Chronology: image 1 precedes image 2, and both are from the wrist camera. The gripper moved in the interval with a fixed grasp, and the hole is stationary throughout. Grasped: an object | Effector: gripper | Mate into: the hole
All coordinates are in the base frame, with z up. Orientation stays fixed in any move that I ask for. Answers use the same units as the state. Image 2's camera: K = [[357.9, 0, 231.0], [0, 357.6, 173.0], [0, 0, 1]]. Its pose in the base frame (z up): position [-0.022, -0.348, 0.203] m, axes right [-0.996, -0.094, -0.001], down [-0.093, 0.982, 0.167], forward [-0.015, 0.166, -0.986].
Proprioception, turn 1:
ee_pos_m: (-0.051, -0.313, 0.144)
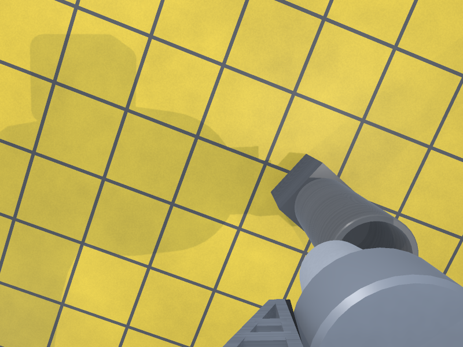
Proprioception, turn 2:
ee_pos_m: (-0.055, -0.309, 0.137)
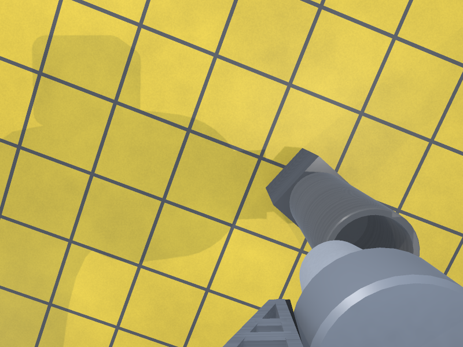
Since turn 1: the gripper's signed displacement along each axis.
(-0.004, 0.004, -0.007)

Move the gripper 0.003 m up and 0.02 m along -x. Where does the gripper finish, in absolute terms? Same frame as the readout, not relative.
(-0.075, -0.309, 0.140)
